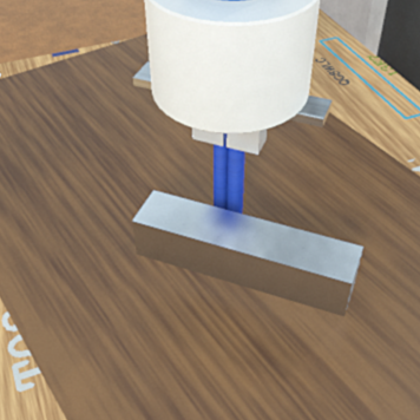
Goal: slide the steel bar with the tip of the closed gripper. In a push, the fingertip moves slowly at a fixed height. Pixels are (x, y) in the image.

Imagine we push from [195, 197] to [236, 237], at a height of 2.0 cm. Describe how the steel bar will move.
It slides, and turns counterclockwise by about 10° (seen from above).
